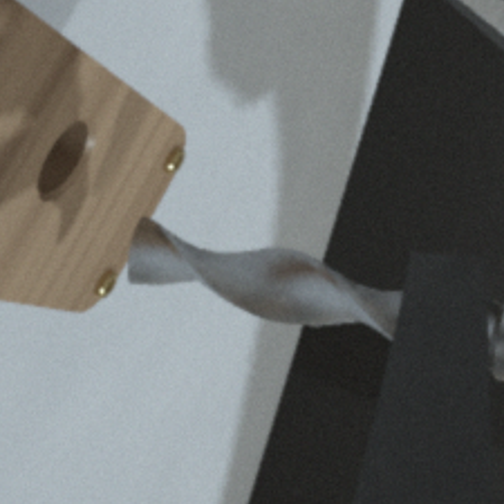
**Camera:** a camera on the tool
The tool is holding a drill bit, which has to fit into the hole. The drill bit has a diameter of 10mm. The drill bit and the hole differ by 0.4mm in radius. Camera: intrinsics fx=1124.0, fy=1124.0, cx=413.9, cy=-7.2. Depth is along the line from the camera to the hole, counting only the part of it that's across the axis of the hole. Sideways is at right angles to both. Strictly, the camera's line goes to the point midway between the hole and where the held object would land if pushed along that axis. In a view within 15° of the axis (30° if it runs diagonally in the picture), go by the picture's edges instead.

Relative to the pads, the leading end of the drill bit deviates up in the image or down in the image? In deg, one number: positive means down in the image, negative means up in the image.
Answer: 0

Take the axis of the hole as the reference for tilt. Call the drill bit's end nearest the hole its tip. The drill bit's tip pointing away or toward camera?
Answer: away

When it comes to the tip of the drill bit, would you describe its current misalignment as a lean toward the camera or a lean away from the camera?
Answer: Away

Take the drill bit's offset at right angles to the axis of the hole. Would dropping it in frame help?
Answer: No

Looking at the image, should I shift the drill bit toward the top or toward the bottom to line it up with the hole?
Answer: Shift it toward the top of the image.

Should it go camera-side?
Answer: Yes.

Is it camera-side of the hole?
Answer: No.

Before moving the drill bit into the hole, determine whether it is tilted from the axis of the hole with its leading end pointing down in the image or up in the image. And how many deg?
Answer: Down, 12°

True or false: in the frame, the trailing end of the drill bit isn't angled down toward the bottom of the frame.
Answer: True

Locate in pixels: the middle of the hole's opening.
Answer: [67, 159]

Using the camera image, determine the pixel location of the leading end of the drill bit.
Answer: [137, 249]

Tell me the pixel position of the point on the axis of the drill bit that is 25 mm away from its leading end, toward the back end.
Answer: [296, 288]

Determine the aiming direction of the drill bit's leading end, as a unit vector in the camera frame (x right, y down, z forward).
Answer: [-0.94, -0.14, 0.31]

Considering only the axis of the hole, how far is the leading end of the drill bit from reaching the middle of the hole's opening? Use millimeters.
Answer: 10 mm

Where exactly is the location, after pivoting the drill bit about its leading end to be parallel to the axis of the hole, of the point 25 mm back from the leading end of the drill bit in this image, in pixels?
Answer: [289, 329]

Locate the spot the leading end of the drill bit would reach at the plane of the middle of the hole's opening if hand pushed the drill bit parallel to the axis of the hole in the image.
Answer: [79, 218]
